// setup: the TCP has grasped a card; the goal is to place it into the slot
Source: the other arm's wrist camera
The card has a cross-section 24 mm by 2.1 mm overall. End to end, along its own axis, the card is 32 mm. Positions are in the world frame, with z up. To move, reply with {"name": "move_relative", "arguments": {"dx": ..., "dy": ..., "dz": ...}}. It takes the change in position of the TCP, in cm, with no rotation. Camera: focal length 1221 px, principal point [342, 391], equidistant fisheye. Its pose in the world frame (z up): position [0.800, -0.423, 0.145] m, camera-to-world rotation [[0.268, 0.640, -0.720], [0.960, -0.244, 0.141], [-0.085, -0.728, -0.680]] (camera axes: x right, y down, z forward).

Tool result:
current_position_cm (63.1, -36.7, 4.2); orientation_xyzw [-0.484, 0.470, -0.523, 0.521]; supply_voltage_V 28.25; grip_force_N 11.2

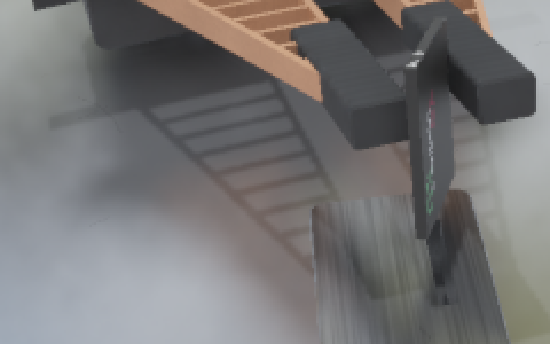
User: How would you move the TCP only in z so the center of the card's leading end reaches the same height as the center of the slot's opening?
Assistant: {"name": "move_relative", "arguments": {"dx": 0.0, "dy": 0.0, "dz": -0.6}}
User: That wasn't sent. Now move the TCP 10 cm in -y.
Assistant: {"name": "move_relative", "arguments": {"dx": 0.0, "dy": -10.0, "dz": 0.0}}
